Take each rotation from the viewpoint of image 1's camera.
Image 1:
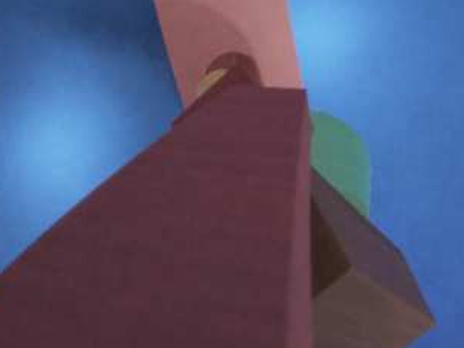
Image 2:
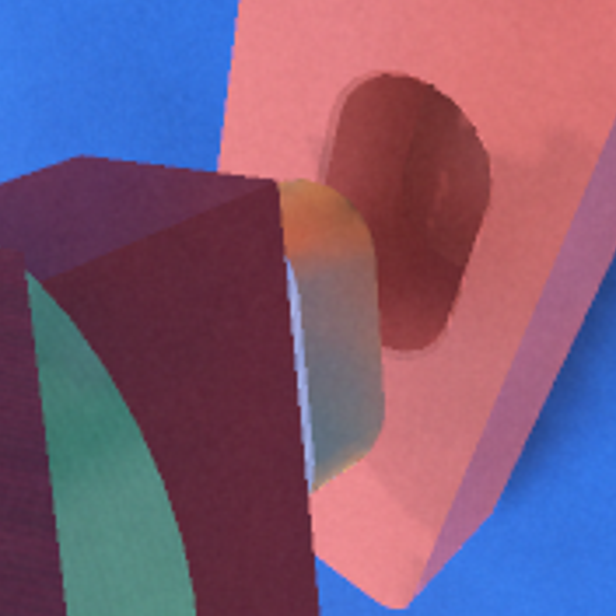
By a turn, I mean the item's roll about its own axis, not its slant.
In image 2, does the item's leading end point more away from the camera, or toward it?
Away
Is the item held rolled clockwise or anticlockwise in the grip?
Anticlockwise
